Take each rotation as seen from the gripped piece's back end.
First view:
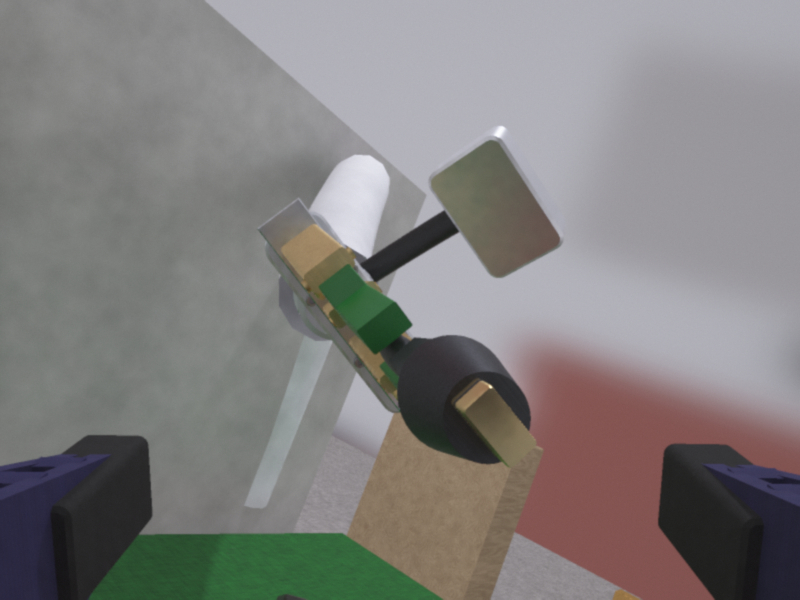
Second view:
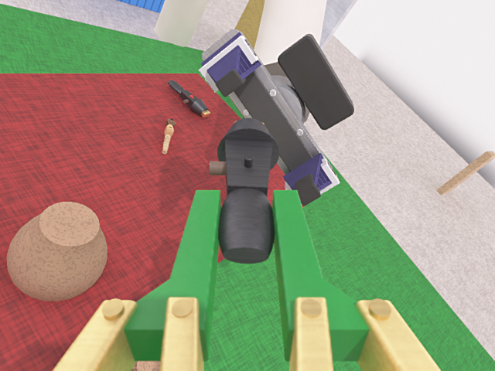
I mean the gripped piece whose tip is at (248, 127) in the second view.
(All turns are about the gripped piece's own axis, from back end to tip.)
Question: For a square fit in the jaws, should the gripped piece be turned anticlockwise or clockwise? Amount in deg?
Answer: anticlockwise, 3°
